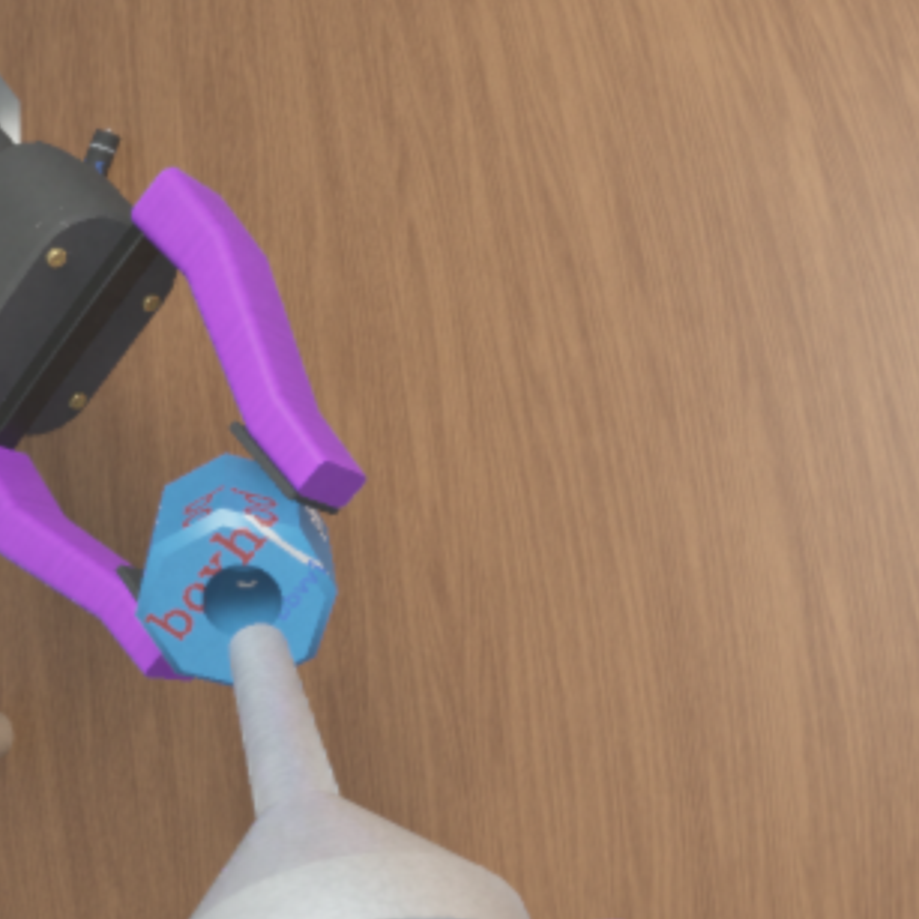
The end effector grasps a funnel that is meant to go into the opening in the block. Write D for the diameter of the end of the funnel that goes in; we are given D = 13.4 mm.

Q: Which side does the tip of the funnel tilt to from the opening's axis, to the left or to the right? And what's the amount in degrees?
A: Left, 8°
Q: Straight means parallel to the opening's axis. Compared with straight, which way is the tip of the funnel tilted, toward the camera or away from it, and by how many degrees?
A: Toward the camera, 8°
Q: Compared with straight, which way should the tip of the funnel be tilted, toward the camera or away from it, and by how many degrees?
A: Away from the camera, 8°
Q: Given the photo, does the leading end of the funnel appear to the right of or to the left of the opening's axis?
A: Right
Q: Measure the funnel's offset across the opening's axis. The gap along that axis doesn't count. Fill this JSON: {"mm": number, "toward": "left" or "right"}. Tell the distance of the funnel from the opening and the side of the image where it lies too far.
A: {"mm": 3, "toward": "right"}
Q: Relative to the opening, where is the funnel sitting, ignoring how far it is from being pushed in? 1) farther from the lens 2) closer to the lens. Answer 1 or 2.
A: 1
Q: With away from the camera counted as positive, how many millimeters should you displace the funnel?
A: -3 mm
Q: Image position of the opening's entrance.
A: [241, 601]
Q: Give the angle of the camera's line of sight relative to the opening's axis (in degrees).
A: 26°
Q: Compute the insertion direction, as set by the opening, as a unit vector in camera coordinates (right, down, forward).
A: [-0.08, -0.47, 0.88]
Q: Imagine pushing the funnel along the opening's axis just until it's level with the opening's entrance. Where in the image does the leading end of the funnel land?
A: [257, 614]
